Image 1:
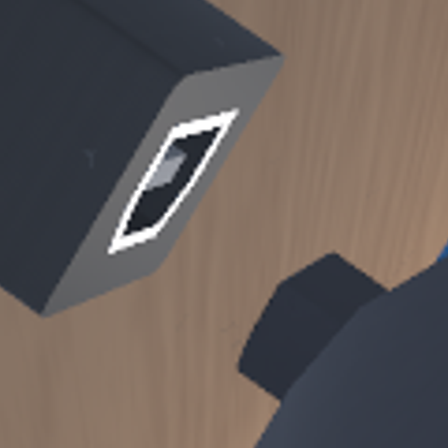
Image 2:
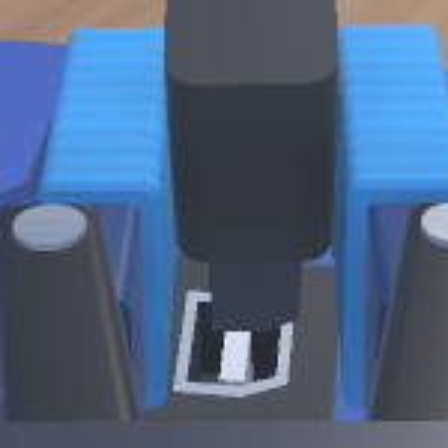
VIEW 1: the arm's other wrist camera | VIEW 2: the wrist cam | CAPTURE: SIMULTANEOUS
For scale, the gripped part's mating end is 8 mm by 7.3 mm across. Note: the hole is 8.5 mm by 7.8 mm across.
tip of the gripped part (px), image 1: [279, 310]
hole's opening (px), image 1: [168, 181]
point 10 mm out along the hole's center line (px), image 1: [295, 272]
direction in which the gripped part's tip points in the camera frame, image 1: [-0.81, -0.57, 0.14]
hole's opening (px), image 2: [235, 344]
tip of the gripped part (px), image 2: [256, 292]
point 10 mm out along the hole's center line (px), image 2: [234, 279]
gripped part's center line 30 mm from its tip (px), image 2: [251, 56]
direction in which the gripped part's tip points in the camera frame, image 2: [0.02, 0.68, 0.73]
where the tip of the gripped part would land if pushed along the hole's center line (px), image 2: [256, 363]
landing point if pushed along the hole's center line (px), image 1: [141, 211]
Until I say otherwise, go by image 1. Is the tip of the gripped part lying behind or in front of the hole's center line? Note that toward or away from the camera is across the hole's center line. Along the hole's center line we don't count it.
in front
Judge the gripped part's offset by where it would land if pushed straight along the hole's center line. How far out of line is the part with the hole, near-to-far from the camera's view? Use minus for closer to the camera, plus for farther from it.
-1 mm
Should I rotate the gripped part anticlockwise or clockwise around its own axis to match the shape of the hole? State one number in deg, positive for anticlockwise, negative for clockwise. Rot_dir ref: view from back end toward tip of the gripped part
-5.8
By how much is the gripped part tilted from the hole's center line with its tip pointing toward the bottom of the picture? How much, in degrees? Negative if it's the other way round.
0.1
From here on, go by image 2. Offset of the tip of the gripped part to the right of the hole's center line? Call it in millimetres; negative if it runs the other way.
2
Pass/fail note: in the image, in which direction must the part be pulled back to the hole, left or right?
Left
